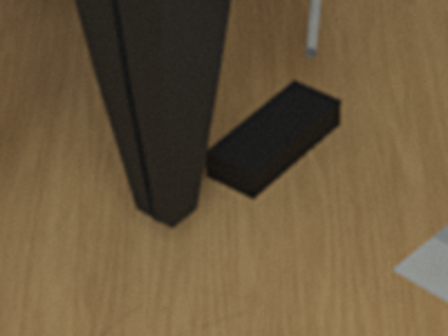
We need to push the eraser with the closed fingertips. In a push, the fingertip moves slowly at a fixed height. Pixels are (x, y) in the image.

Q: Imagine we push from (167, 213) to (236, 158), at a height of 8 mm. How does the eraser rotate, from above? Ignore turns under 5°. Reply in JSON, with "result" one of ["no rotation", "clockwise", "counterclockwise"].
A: {"result": "no rotation"}
